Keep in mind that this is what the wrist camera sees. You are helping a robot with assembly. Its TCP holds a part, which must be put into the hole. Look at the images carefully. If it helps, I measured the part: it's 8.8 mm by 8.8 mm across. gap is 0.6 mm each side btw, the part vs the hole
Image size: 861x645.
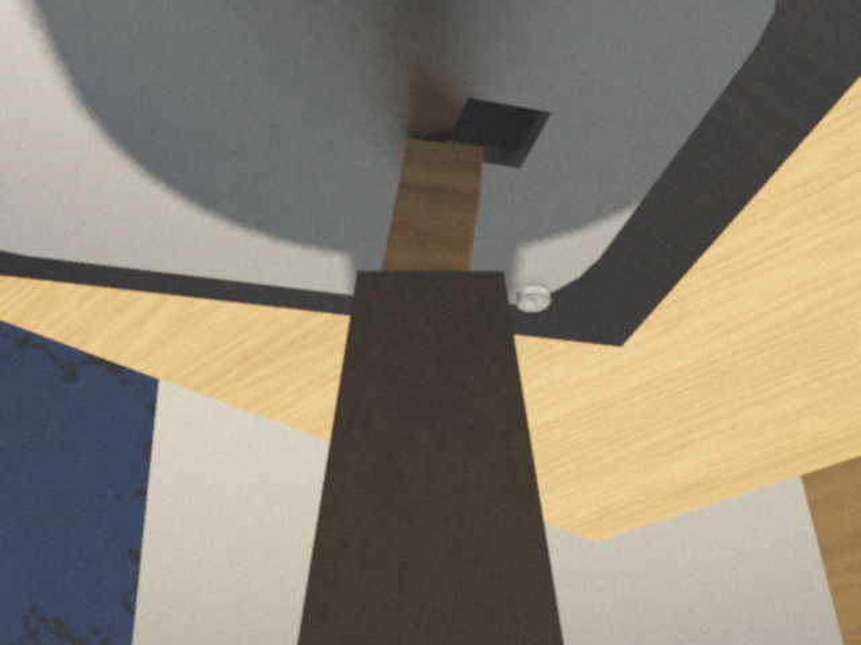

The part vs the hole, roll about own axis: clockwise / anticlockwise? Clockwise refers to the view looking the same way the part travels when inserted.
anticlockwise

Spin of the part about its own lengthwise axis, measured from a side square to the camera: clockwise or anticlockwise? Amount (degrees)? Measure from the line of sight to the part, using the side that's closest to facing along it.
anticlockwise, 6°

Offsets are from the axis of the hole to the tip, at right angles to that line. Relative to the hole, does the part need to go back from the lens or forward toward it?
Forward toward the lens, 3.6 mm.

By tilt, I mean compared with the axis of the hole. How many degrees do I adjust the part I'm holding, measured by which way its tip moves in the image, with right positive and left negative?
-11°

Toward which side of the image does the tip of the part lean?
Right

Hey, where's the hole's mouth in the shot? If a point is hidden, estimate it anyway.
(495,134)

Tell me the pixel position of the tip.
(445,166)

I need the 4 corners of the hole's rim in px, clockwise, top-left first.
(467,97), (552,112), (520,168), (441,155)

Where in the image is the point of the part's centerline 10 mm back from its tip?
(433,234)

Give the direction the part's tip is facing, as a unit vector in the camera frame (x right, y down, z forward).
[0.14, -0.84, 0.52]

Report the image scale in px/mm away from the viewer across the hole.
5.9

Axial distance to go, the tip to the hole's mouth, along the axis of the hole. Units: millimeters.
0.9 mm

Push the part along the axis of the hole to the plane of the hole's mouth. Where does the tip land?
(444,160)
